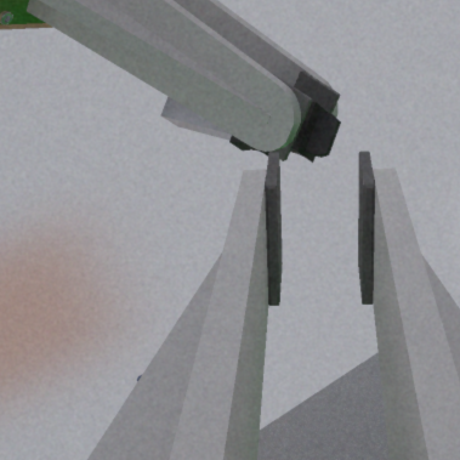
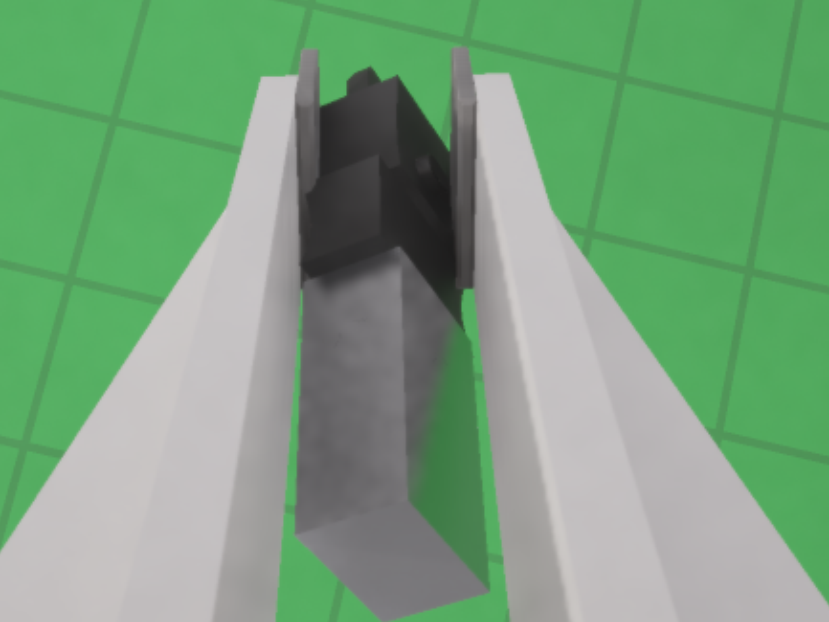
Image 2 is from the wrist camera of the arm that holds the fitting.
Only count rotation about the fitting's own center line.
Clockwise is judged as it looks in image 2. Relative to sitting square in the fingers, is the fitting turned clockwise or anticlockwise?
Anticlockwise
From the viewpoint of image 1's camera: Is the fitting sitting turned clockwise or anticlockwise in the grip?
Clockwise
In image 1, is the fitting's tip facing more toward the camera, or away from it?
Toward
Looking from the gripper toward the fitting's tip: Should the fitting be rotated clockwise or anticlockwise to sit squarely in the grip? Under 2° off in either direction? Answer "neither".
Clockwise
